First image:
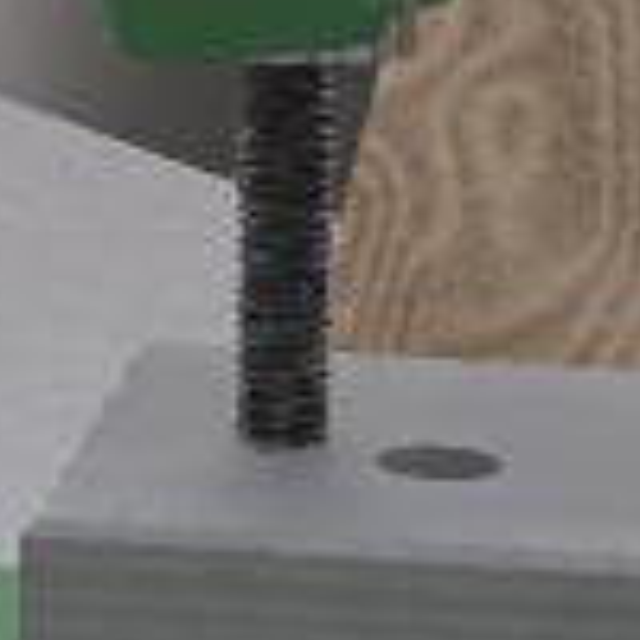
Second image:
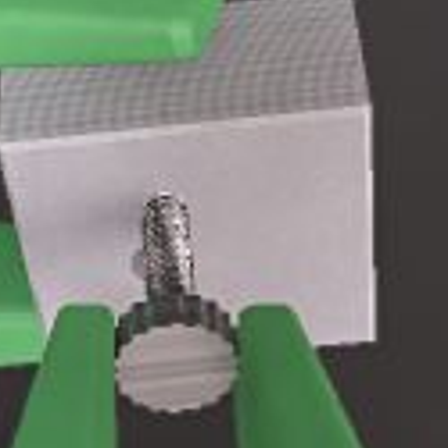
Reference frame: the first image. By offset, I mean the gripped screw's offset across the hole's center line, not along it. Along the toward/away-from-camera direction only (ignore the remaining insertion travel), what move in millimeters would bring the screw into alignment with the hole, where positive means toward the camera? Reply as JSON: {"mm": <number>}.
{"mm": 1.8}
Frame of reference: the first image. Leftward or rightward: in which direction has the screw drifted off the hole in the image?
Leftward
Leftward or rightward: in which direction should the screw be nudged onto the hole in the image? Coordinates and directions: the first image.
Rightward
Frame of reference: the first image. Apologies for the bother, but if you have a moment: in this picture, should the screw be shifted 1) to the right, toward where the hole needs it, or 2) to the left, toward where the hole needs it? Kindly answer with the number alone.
1
